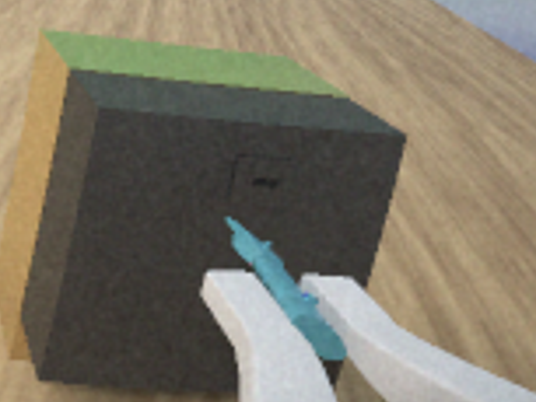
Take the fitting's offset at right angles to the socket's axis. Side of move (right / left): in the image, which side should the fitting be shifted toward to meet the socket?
Right
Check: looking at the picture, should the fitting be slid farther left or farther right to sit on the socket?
Farther right
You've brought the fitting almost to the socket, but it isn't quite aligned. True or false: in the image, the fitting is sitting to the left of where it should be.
True
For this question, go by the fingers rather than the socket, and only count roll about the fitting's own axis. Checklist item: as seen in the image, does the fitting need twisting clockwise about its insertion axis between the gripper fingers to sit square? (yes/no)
No
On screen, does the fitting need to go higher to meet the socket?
Yes
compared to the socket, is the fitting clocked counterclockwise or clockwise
clockwise
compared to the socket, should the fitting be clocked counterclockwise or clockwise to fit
counterclockwise
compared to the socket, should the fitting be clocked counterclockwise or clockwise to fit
counterclockwise
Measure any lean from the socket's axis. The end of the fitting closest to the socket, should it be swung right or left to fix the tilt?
It should be swung left.
